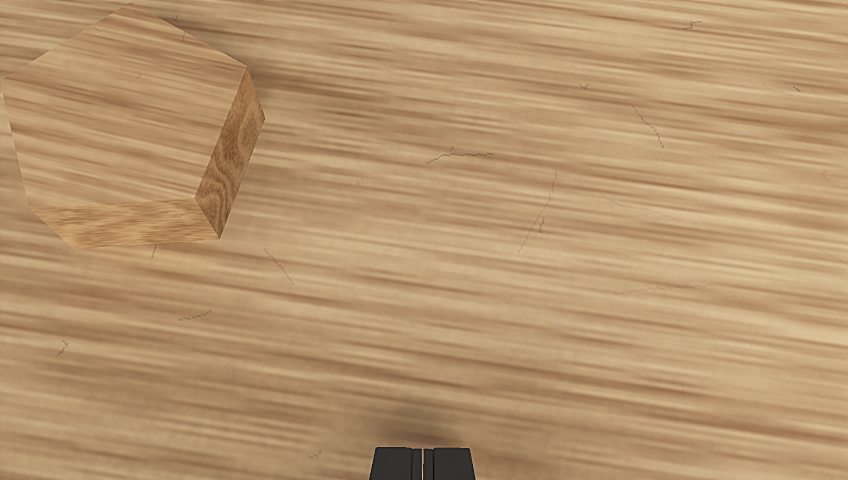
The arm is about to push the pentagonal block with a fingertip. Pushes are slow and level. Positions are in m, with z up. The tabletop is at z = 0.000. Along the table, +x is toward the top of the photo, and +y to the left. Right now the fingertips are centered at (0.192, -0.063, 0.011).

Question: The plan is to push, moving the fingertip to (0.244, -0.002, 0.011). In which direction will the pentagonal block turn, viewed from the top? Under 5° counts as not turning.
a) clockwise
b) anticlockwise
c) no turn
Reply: a
